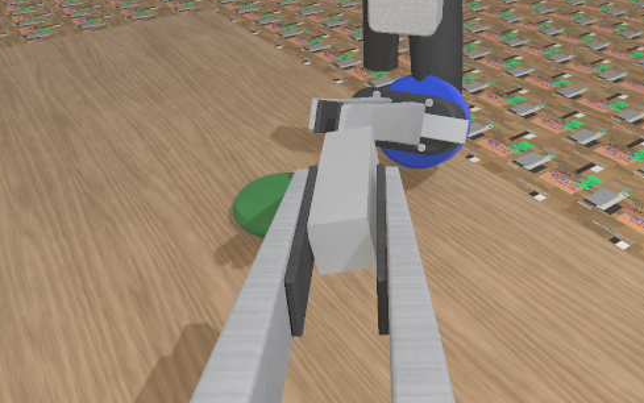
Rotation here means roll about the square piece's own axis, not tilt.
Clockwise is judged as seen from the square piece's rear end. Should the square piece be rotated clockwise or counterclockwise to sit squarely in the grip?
Clockwise
